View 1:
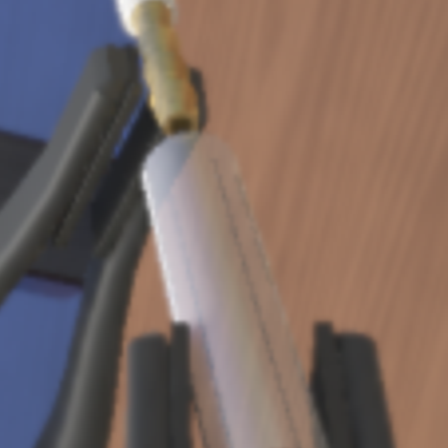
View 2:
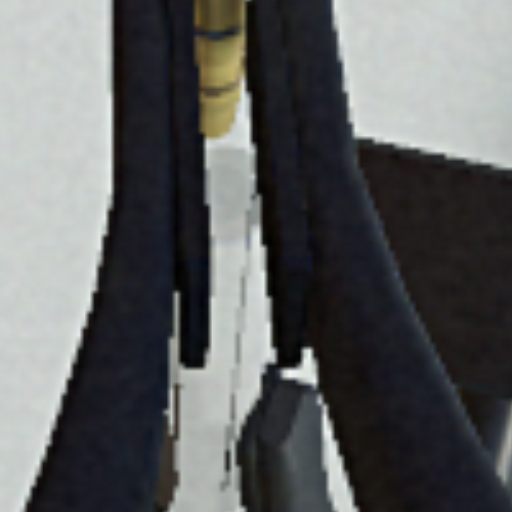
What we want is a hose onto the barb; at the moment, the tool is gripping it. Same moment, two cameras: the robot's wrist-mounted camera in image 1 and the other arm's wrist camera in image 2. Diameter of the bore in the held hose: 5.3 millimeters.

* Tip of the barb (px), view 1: (180, 126)
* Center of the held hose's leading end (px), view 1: (189, 170)
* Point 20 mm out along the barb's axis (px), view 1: (211, 238)
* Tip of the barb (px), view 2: (207, 119)
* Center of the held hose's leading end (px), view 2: (219, 192)
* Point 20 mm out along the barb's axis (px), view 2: (198, 274)
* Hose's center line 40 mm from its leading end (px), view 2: (201, 452)
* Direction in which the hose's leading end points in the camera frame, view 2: [0.01, -0.71, -0.70]
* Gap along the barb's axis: 11.1 mm
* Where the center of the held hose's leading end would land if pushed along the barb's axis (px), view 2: (226, 102)
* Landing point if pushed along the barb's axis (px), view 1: (174, 111)
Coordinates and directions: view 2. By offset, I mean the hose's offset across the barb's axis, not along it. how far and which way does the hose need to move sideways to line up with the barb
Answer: 1.2 mm left
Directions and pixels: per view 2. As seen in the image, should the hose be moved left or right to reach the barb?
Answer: Left
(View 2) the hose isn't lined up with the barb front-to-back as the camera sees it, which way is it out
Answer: back, away from the camera
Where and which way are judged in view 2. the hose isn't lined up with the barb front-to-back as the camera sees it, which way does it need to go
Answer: forward, toward the camera
